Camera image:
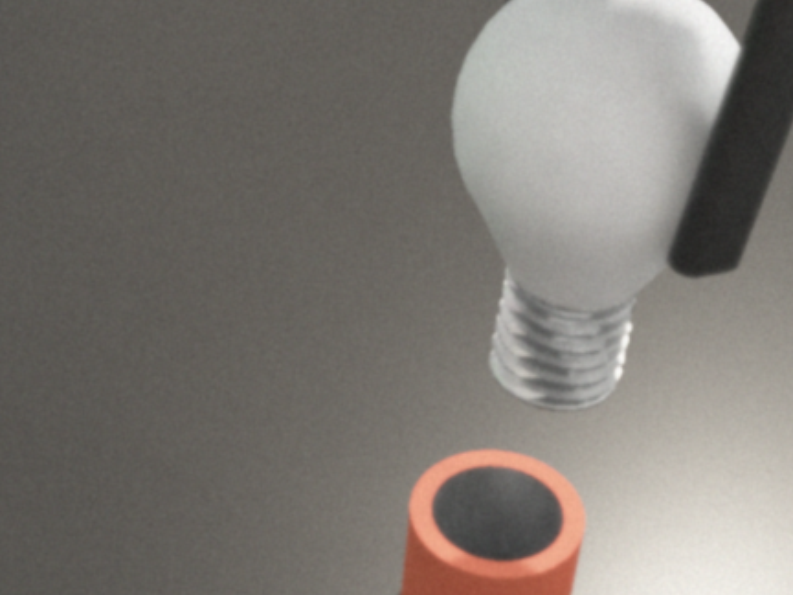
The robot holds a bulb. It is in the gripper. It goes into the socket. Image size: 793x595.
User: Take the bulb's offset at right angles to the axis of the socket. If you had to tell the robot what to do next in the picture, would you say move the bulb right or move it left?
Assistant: I'd say move it left.
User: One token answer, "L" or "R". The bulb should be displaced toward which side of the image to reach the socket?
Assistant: L
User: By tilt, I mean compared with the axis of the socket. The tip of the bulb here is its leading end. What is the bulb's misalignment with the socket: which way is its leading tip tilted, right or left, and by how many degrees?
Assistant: Left, 2 degrees
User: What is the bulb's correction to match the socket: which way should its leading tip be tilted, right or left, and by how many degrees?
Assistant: Right, 2 degrees
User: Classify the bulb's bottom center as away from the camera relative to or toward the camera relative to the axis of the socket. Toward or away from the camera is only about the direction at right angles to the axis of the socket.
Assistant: away
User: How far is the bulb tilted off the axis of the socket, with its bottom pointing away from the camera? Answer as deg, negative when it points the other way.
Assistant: -3
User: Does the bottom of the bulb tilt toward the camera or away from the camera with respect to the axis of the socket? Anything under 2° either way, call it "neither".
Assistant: toward
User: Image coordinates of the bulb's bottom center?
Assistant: x=553, y=373
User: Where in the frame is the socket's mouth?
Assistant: x=497, y=512
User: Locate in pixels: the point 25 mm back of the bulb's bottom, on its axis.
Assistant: x=585, y=213
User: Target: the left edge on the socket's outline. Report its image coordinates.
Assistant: x=431, y=501
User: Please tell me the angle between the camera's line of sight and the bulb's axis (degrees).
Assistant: 52°
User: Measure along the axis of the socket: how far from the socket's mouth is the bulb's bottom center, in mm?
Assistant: 23.7 mm
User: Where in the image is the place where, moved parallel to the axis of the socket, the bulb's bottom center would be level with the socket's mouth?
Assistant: x=532, y=501
